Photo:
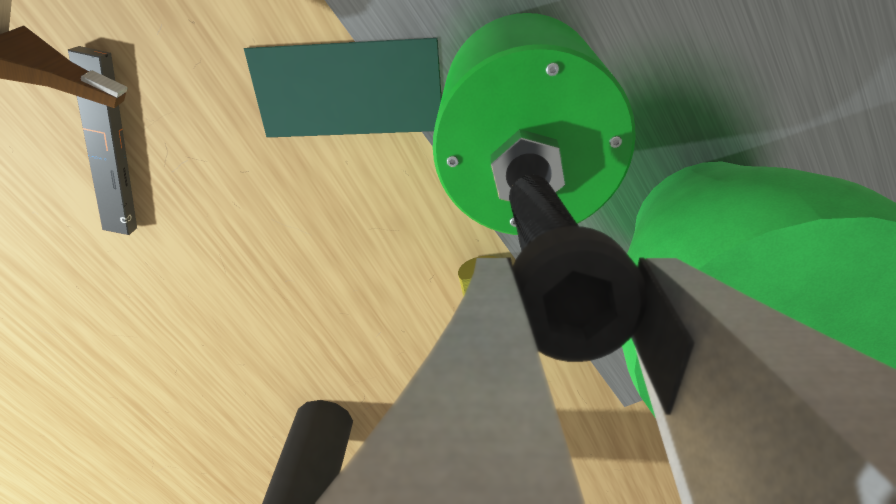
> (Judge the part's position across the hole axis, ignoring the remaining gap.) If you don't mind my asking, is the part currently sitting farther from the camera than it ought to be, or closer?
farther

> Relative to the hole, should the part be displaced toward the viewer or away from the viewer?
Toward the viewer

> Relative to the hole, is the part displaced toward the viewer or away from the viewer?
Away from the viewer

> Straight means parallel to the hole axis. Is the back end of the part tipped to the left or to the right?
right

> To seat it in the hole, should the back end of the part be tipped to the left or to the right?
left

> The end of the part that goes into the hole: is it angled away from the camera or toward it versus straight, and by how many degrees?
Away from the camera, 14°

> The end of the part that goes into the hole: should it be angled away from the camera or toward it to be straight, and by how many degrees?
Toward the camera, 14°

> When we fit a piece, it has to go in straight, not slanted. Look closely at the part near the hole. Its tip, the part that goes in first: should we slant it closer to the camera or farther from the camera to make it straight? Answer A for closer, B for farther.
A
